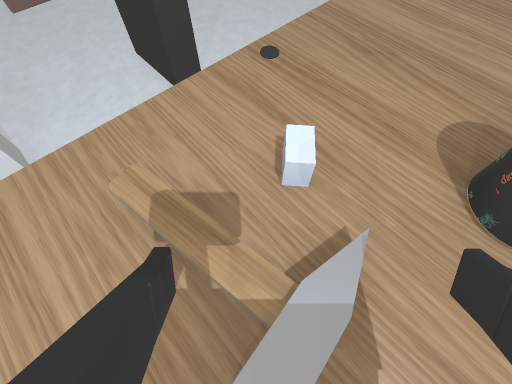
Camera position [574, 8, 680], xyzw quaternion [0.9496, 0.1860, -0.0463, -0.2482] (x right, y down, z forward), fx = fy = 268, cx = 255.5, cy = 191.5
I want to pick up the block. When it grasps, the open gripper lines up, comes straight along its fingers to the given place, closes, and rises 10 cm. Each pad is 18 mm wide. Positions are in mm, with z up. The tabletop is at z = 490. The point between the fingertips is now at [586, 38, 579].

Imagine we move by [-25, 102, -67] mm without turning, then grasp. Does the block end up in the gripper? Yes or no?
Yes

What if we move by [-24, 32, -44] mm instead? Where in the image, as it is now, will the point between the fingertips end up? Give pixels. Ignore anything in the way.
[275, 221]

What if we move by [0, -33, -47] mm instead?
[275, 360]
